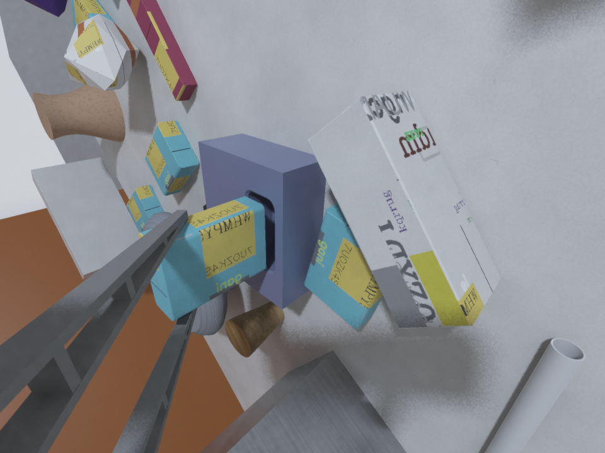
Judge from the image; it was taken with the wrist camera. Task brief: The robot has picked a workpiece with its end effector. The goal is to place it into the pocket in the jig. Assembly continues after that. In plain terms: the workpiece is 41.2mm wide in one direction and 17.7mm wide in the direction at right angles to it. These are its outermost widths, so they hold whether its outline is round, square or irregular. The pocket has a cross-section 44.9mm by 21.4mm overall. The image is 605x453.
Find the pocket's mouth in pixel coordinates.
[260, 233]

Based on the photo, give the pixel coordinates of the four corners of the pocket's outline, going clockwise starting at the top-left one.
[245, 190], [272, 203], [273, 274], [249, 258]

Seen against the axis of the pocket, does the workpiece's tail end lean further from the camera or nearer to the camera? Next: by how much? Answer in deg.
0°

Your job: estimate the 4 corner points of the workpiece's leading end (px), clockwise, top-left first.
[243, 194], [265, 205], [266, 270], [247, 257]

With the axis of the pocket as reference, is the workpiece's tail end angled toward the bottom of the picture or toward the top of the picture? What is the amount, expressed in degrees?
0°

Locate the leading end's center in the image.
[255, 233]

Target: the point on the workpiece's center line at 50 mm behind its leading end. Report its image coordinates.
[168, 273]

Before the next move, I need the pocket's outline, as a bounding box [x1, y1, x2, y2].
[245, 190, 273, 274]

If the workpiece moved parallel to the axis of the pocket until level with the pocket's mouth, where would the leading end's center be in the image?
[257, 232]

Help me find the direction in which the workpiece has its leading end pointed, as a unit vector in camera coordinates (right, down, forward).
[0.68, -0.34, 0.65]

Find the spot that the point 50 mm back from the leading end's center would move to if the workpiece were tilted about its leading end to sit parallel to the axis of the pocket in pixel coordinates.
[168, 273]

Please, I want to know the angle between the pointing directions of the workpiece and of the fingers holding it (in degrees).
43°

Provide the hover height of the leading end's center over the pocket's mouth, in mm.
1.9 mm

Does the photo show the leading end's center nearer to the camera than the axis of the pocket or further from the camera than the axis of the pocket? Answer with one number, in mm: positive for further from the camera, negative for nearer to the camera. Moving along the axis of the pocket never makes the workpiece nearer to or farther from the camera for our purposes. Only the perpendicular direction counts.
1.4
